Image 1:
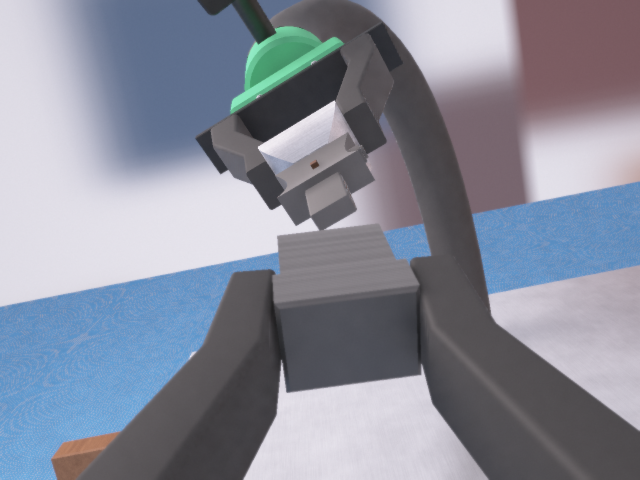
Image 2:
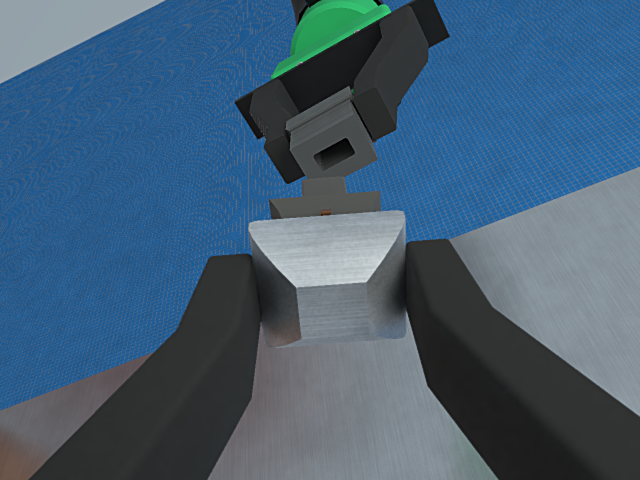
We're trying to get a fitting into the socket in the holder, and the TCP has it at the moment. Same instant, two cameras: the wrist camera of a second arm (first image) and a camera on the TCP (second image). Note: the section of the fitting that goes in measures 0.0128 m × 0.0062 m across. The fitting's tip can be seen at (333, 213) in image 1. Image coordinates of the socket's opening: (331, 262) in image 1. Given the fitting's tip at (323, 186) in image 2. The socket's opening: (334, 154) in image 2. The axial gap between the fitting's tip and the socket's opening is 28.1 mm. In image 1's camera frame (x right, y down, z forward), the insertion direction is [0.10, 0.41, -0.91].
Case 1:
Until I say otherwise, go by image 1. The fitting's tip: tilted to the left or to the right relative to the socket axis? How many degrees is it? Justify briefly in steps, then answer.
Tip at (333, 213)
50 mm back along its center line: (317, 162)
If it were straight, that would be at (317, 162)
The difference has a component of 0.0 px to the right
At about 2.76 px/mm, that's 0.0 / 2.76 = 0.0 mm
Its tail end leans asin(0.0 / 50) = 0° that way
Final answer: 0 degrees
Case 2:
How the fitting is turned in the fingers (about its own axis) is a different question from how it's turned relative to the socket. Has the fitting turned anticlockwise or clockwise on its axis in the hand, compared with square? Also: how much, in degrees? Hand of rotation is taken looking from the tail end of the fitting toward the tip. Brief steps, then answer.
Across its tip, its midline runs from (315, 223) to (352, 202)
Square in the fingers, that would run from (315, 223) to (352, 202)
So it's rolled about 0°
Final answer: 0 degrees
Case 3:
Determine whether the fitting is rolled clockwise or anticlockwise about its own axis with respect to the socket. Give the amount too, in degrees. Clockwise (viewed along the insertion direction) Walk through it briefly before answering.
Across its tip, its midline runs from (315, 223) to (352, 202)
Matched to the socket, that would run from (312, 215) to (354, 210)
So it's rolled about 25° clockwise
Final answer: 25 degrees clockwise
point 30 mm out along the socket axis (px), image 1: (319, 217)
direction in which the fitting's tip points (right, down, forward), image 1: [0.10, 0.41, -0.91]
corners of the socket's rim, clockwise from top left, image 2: (312, 155), (346, 137), (355, 153), (321, 171)
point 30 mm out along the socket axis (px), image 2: (338, 186)
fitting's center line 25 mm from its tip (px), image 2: (326, 221)
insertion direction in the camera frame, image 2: [-0.02, -0.44, 0.90]
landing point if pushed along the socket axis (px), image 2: (321, 156)
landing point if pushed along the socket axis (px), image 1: (347, 255)
